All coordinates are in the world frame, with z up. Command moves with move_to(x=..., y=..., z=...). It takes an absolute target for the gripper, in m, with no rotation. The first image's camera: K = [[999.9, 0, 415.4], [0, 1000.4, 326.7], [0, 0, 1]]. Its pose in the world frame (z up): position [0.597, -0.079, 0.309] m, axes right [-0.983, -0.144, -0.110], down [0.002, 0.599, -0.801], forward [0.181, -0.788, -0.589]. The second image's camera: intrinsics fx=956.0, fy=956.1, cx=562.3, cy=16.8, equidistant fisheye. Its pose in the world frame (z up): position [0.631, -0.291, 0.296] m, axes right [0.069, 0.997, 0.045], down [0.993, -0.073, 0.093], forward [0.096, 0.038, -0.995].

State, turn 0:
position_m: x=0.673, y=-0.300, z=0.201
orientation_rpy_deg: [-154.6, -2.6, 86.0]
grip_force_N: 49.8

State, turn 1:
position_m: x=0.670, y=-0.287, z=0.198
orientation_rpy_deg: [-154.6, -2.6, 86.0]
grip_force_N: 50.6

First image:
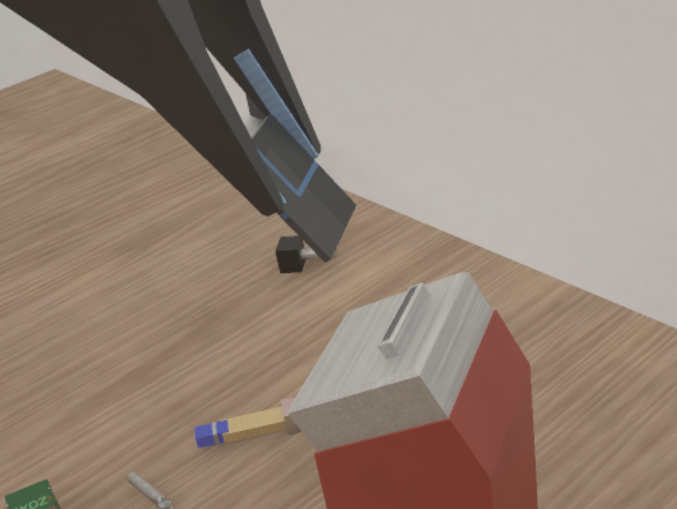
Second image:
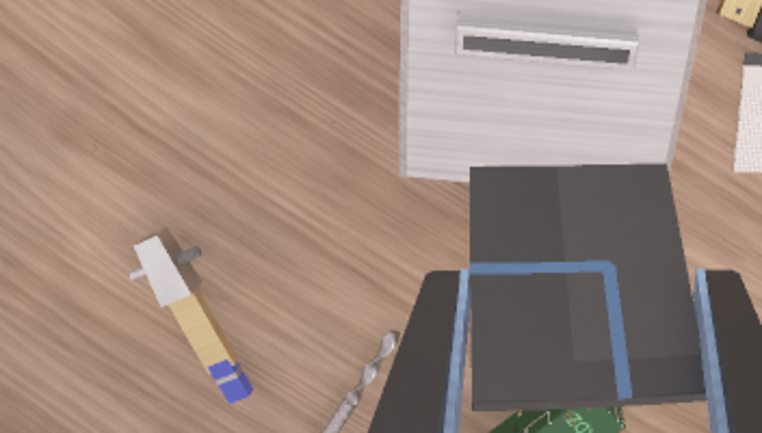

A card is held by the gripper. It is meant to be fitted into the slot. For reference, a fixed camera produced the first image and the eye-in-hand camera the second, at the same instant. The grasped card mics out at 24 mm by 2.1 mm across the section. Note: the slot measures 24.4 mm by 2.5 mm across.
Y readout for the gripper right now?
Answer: -0.287 m

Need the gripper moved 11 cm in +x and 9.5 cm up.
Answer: move_to(x=0.780, y=-0.287, z=0.293)

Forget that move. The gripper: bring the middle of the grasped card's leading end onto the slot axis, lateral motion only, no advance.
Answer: move_to(x=0.670, y=-0.290, z=0.198)

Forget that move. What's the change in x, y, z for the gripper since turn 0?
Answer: x=-0.003, y=0.013, z=-0.003
